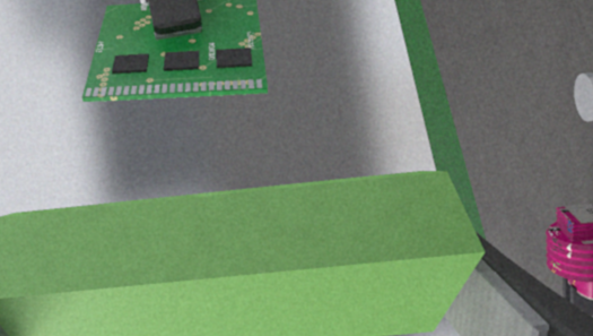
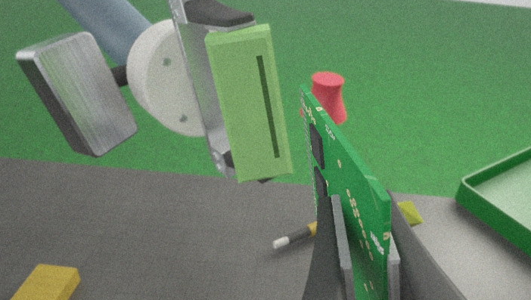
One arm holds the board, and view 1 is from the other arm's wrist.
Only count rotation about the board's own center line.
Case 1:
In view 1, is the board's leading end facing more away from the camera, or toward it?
Toward
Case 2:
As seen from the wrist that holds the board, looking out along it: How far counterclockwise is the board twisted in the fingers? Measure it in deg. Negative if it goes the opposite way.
-1
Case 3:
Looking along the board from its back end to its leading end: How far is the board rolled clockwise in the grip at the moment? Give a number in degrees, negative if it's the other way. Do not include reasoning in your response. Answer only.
+1
